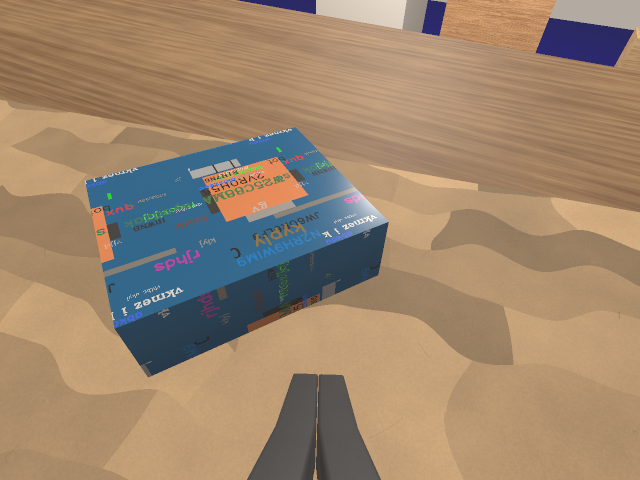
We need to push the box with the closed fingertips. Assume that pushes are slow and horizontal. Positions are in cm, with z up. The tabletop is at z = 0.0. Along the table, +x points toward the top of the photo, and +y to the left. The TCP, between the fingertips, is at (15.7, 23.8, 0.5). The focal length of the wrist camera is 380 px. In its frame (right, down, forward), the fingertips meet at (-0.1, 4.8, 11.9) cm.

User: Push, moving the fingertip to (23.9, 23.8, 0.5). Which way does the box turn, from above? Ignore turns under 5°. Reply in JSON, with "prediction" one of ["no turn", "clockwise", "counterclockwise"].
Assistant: {"prediction": "counterclockwise"}
